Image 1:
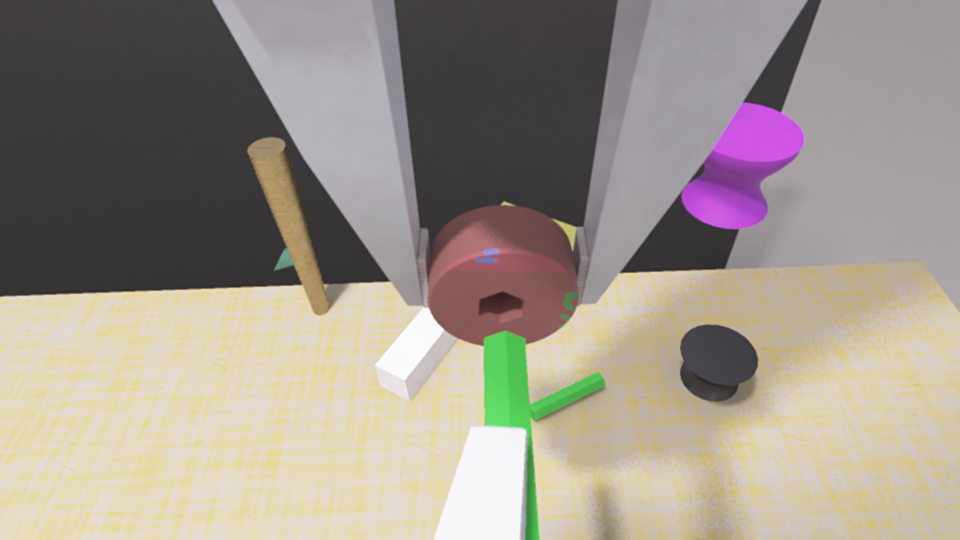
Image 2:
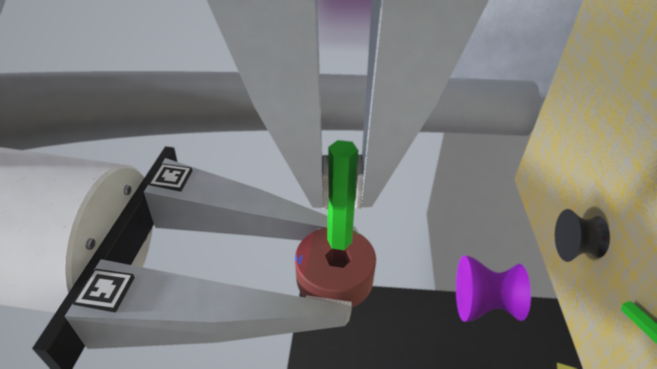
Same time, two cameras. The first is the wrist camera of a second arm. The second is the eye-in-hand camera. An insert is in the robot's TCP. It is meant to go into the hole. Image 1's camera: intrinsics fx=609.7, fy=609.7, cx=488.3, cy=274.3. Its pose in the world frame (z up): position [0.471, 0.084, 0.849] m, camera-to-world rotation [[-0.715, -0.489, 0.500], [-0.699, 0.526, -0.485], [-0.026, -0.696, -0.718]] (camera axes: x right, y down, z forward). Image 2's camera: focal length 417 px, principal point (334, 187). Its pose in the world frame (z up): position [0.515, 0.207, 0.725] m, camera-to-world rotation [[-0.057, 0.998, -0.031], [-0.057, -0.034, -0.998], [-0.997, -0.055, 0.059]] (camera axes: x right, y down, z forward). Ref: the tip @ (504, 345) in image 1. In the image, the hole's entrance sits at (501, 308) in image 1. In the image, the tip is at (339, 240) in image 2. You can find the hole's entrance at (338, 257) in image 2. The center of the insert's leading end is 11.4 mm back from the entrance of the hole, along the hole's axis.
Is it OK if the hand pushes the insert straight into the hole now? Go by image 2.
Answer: Yes. It's lined up and straight, so guide it straight in.
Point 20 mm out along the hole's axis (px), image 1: (503, 374)
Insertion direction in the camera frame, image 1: [-0.02, -0.73, 0.68]
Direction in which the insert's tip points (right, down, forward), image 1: [-0.02, -0.73, 0.68]
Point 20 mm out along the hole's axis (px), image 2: (339, 228)
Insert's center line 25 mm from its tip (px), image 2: (341, 201)
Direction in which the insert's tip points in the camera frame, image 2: [-0.02, 0.73, 0.68]
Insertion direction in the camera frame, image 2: [-0.02, 0.73, 0.68]
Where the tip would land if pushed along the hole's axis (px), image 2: (338, 256)
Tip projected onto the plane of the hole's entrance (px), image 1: (502, 308)
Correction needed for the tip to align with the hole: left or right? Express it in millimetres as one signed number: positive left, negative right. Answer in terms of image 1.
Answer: +0.4
